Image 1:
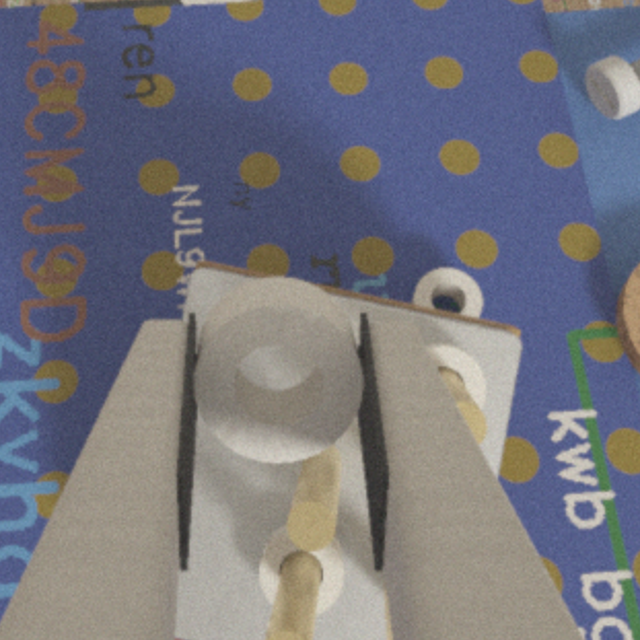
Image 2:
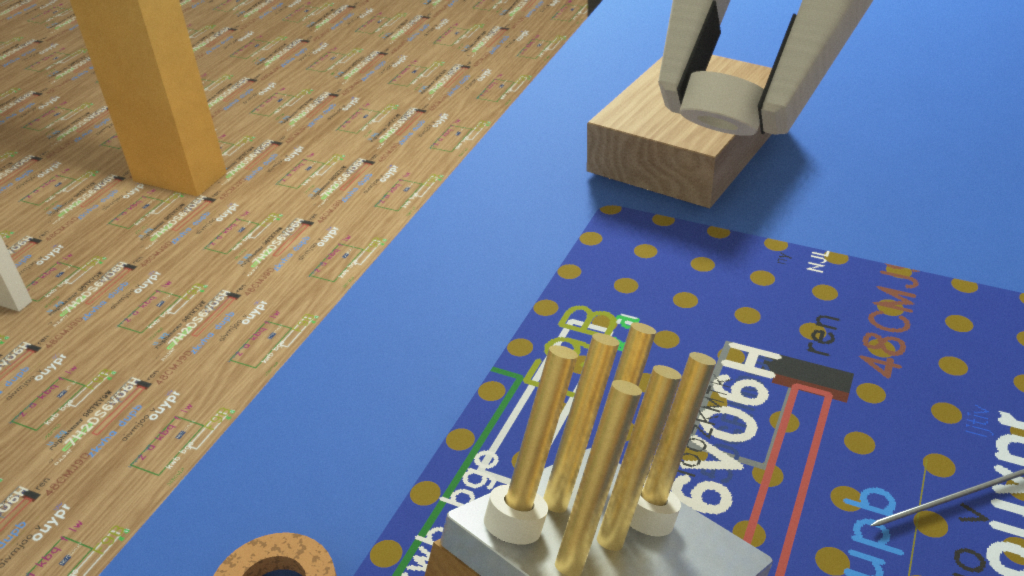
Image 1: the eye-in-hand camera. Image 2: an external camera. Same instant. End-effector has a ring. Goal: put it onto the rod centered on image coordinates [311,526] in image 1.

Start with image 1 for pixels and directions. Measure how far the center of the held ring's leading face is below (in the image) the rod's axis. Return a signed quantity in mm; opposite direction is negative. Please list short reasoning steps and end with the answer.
Leading end at [276, 351], rod at [311, 526]
Gap along the axis ≈ 81.4 mm
Pushed straight on, it lands at [307, 309]
Its miss has a component of 216.9 px up in the image
Scale that way ≈ 5.48 px/mm
Offset = 216.9 / 5.48 = 39.6 mm
Answer: -39.6
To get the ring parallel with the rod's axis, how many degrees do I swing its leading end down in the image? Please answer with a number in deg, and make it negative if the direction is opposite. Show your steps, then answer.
Leading end at [276, 351]
10 mm back along its center line: [278, 387]
If it were straight, that would be at [270, 359]
The difference has a component of 27.8 px down in the image
At about 8.99 px/mm, that's 27.8 / 8.99 = 3.1 mm
Its back end leans asin(3.1 / 10) = 18° that way, so its leading end points up in the image
Answer: +18
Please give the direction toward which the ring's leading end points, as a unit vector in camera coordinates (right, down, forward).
[0.00, -0.21, 0.98]
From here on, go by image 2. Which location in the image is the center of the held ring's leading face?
[717, 122]
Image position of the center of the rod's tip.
[667, 372]
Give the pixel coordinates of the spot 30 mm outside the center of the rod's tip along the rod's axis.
[697, 283]
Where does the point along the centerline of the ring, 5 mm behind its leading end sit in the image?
[723, 103]
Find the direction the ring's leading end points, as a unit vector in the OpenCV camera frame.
[-0.30, 0.95, 0.01]
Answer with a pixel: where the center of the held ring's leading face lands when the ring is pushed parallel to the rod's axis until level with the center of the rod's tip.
[622, 412]
